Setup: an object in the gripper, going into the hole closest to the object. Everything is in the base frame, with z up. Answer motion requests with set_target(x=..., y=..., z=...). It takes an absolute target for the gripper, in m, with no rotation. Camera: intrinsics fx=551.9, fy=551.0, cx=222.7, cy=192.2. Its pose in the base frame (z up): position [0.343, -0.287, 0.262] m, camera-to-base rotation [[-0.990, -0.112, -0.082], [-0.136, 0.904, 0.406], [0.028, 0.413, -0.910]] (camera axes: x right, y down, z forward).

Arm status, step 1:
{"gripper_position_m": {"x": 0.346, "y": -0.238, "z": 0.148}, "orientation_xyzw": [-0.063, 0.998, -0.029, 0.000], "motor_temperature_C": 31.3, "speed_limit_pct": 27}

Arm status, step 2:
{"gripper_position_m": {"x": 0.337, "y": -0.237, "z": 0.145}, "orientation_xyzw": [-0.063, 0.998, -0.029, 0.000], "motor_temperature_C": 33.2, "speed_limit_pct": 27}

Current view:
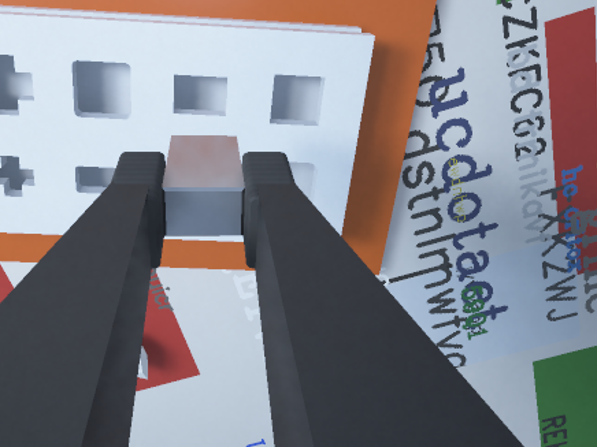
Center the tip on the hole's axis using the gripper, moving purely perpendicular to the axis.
set_target(x=0.338, y=-0.232, z=0.145)

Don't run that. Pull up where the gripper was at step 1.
{"x": 0.346, "y": -0.238, "z": 0.148}
